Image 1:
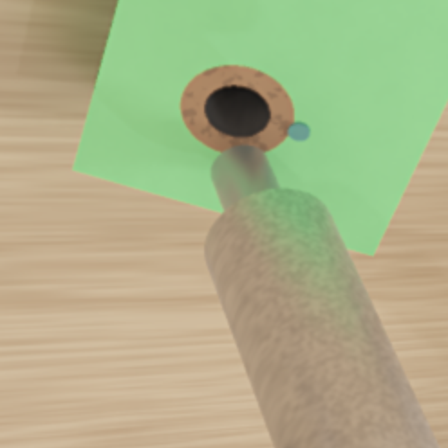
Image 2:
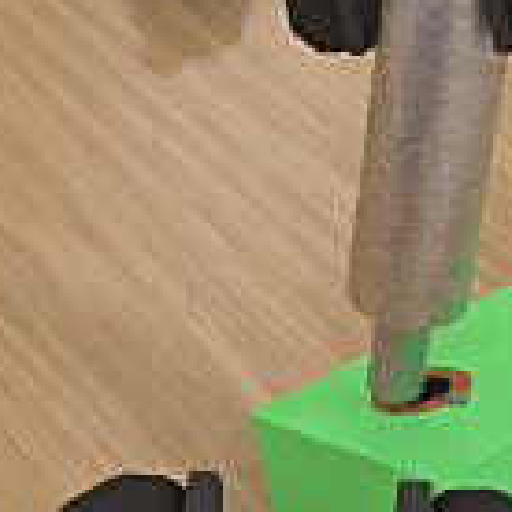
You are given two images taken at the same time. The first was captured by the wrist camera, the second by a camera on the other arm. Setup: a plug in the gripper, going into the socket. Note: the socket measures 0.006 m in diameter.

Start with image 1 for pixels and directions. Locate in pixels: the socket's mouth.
[237, 111]
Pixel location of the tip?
[237, 163]
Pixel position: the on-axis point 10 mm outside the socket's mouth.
[224, 183]
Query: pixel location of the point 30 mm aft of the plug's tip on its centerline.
[334, 396]
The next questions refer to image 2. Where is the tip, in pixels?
[393, 392]
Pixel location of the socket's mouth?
[421, 390]
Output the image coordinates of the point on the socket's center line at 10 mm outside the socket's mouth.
[402, 297]
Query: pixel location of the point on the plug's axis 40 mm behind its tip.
[447, 14]
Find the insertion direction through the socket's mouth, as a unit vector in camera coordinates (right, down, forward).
[0.20, 0.92, 0.35]
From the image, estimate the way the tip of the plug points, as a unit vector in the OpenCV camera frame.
[-0.11, 0.85, 0.52]
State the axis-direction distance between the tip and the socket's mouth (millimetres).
2 mm
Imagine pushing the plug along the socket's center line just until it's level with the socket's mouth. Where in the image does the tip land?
[397, 410]
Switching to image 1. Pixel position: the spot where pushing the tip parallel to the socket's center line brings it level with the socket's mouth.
[239, 150]
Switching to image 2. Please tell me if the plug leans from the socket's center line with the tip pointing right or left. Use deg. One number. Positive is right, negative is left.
-17
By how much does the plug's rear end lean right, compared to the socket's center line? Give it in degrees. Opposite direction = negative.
17
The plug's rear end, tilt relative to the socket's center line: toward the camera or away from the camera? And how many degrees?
toward, 13 deg
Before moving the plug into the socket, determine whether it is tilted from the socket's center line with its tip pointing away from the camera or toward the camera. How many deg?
away, 13 deg
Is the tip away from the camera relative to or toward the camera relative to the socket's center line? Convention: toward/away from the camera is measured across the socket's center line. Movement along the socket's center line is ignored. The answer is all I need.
toward
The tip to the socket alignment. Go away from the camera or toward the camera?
away
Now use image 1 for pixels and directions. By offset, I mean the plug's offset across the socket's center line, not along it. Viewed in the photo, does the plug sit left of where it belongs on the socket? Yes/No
No
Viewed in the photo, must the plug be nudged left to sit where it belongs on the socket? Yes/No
Yes
